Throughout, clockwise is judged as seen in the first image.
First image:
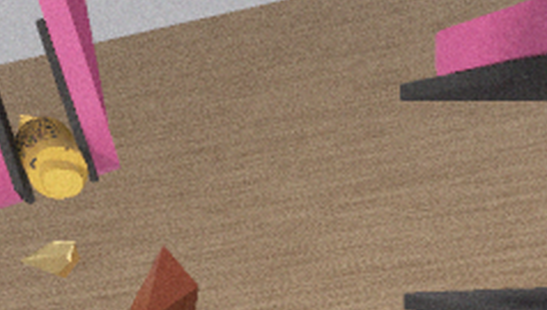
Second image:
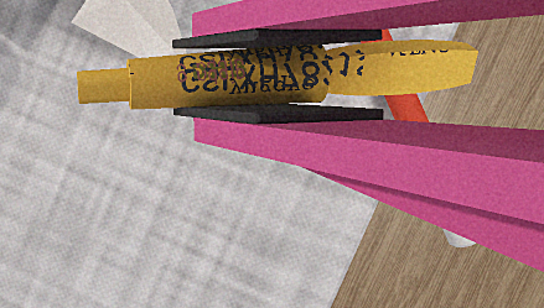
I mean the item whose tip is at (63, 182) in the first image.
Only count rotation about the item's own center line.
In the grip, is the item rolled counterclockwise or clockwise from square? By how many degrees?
Clockwise, 27°
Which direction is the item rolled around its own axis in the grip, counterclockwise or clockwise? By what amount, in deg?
Clockwise, 27°
